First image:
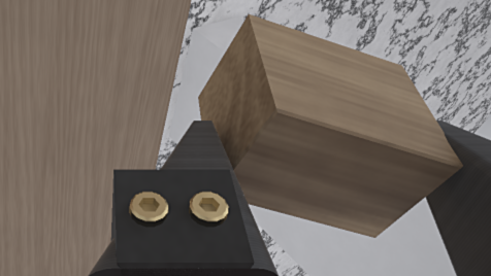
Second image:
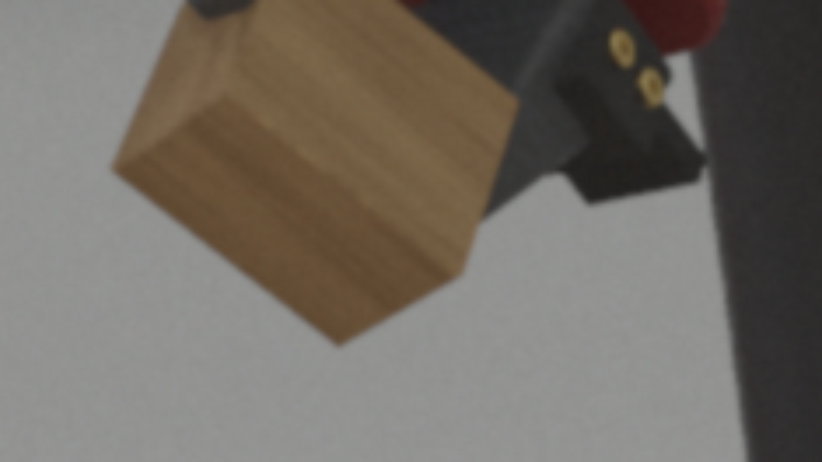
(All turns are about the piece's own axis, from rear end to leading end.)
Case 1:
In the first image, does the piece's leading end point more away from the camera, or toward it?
Away
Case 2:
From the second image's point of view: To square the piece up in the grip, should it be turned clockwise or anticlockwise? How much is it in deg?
18° clockwise
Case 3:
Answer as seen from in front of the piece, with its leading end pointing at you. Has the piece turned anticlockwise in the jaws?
Yes
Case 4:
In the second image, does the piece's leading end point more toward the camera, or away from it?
Toward
